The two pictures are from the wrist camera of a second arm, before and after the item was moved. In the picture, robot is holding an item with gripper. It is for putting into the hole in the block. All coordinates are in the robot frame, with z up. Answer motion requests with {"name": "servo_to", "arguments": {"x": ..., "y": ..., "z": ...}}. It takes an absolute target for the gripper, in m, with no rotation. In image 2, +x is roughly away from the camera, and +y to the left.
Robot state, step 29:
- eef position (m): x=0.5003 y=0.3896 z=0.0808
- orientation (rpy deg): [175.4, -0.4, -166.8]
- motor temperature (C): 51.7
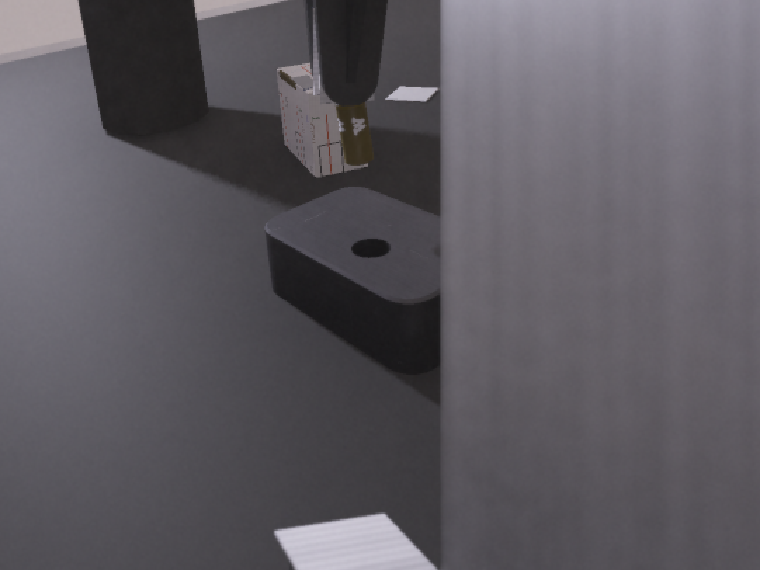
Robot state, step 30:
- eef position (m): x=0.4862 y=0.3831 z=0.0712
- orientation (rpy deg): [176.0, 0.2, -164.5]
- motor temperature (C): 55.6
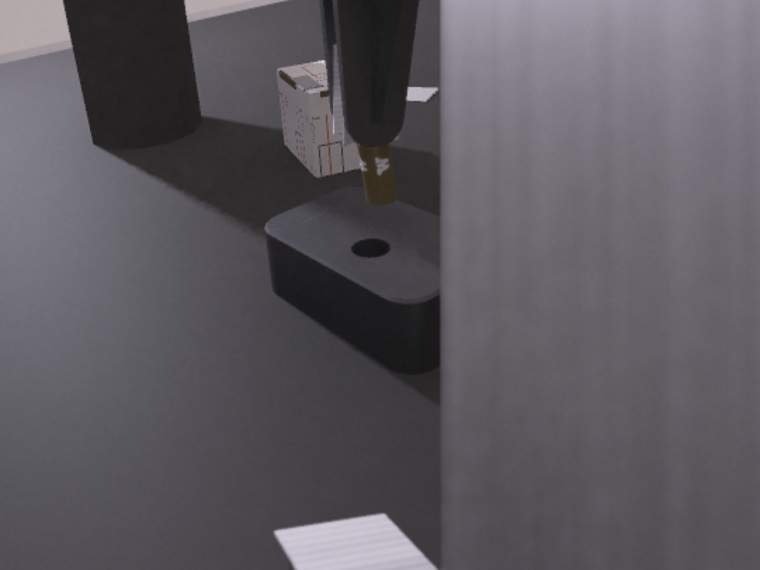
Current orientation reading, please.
[176.0, 0.2, -164.5]

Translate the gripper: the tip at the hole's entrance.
{"name": "servo_to", "arguments": {"x": 0.4749, "y": 0.3882, "z": 0.0589}}

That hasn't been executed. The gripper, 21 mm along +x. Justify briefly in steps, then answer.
Now at x=0.4862 y=0.3831 z=0.0712
Move by x=0.0210 y=0.0000 z=0.0000
x: 0.4862 + 0.0210 = 0.5072
y: 0.3831 + 0.0000 = 0.3831
z: 0.0712 + 0.0000 = 0.0712
=> {"name": "servo_to", "arguments": {"x": 0.5072, "y": 0.3831, "z": 0.0712}}

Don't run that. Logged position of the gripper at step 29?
x=0.5003 y=0.3896 z=0.0808
